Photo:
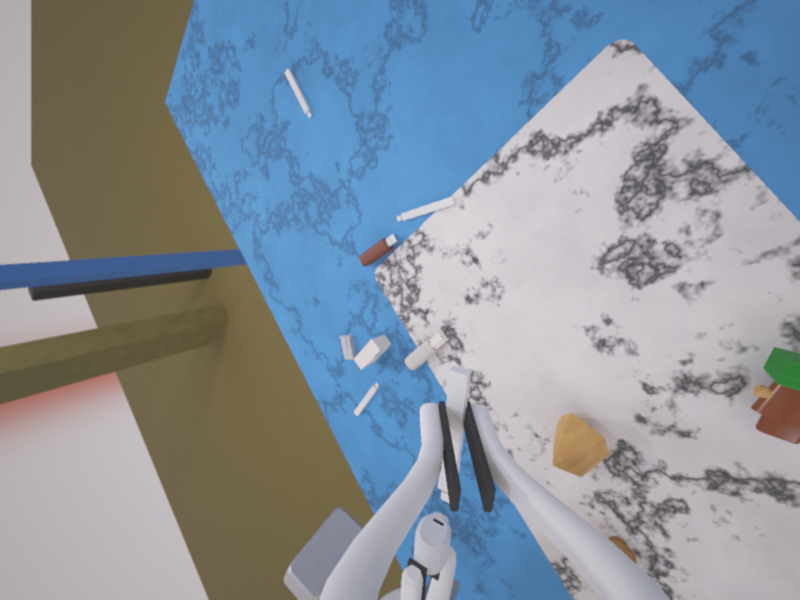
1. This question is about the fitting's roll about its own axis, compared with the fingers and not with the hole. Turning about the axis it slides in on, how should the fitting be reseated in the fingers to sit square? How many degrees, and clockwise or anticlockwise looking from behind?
31 degrees anticlockwise

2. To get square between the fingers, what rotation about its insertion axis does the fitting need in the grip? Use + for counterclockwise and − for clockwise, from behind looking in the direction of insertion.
31°

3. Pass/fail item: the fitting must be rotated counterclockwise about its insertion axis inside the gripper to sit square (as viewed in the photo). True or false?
True

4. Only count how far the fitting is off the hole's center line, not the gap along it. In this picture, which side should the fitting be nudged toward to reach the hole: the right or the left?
It should be nudged toward the left.

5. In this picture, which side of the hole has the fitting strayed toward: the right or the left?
It has strayed toward the right.

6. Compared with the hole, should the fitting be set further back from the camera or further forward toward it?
Further back

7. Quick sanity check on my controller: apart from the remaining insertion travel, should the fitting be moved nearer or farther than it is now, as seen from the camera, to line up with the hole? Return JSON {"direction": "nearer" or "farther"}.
{"direction": "farther"}

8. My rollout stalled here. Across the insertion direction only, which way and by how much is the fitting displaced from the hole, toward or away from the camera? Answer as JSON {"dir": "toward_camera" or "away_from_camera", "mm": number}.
{"dir": "toward_camera", "mm": 3.4}
